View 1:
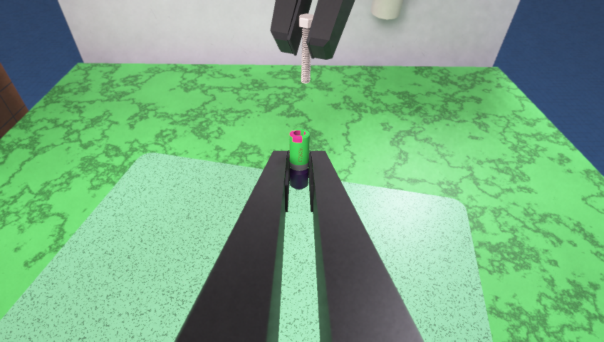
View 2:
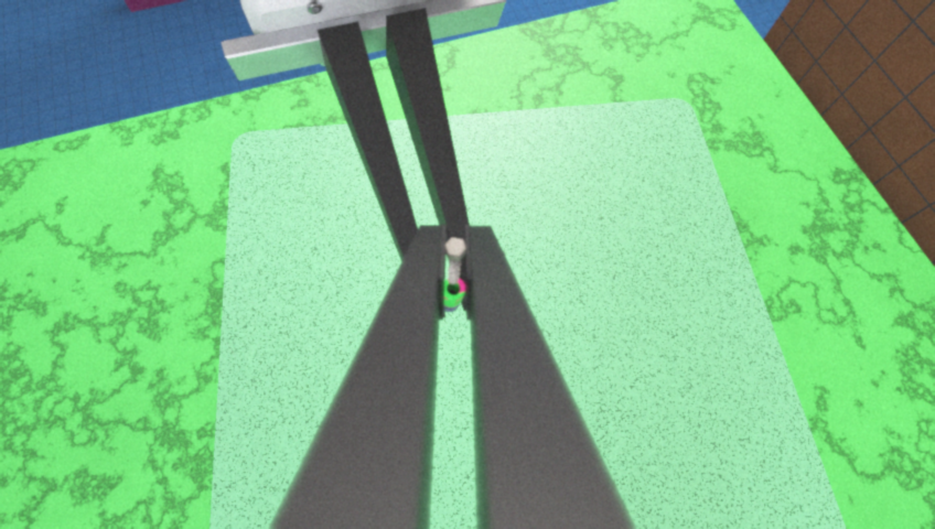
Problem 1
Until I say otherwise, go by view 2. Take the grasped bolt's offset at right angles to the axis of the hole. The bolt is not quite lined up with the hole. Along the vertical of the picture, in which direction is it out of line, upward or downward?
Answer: Downward
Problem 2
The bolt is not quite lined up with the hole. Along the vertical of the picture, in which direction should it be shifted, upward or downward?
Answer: Upward
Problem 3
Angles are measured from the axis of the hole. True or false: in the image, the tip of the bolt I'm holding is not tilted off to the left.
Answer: True
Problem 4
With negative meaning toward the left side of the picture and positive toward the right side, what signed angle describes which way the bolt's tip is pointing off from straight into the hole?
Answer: +3°
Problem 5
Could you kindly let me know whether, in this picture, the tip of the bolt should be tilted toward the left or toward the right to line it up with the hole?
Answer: The tip should be tilted toward the left.
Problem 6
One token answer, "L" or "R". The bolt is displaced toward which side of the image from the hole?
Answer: L
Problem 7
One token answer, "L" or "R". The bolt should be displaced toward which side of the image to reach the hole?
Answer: R
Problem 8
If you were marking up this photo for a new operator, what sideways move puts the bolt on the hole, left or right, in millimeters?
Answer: Right, 1.4 mm
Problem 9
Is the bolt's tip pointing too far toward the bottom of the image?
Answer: Yes
